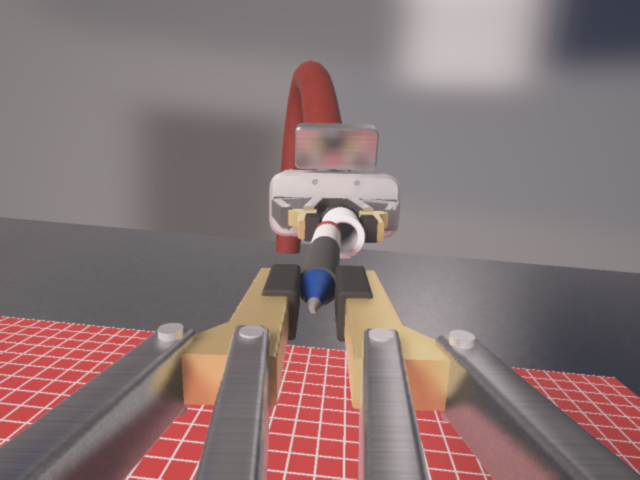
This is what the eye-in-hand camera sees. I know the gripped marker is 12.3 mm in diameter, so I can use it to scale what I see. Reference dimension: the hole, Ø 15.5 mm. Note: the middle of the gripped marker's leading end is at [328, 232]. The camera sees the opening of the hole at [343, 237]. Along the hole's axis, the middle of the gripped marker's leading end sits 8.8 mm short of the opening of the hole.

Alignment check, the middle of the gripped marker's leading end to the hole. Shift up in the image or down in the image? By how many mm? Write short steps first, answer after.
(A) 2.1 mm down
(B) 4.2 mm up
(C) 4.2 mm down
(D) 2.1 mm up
Leading end at [328, 232], hole at [343, 237]
Gap along the axis ≈ 8.8 mm
Pushed straight in, it lands at [327, 229]
Its miss has a component of 8.2 px up in the image
Scale that way ≈ 1.93 px/mm
Offset = 8.2 / 1.93 = 4.2 mm
Final answer: C
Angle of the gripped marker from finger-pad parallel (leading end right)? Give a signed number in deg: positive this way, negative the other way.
3
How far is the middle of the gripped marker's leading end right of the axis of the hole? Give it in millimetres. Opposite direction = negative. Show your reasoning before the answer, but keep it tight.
Leading end at [328, 232], hole at [343, 237]
Gap along the axis ≈ 8.8 mm
Pushed straight in, it lands at [327, 229]
Its miss has a component of 15.4 px left
Scale that way ≈ 1.96 px/mm
Offset = 15.4 / 1.96 = 7.9 mm
Final answer: -7.9
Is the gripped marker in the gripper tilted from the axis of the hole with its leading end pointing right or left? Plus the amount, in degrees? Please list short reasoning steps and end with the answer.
Leading end at [328, 232]
50 mm back along its center line: [323, 257]
If it were straight, that would be at [330, 256]
The difference has a component of 7.0 px left
At about 2.67 px/mm, that's 7.0 / 2.67 = 2.6 mm
Its rear end leans asin(2.6 / 50) = 3° that way, so its leading end points right
Final answer: 3° right
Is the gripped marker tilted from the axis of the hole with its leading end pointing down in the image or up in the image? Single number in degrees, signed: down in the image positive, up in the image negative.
0
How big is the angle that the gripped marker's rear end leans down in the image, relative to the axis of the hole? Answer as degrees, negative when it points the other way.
0
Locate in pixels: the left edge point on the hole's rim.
[328, 237]
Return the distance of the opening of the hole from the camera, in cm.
22.0 cm
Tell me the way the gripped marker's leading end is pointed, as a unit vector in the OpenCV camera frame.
[0.05, -0.20, 0.98]
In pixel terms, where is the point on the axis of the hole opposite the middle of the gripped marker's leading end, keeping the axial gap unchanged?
[344, 241]
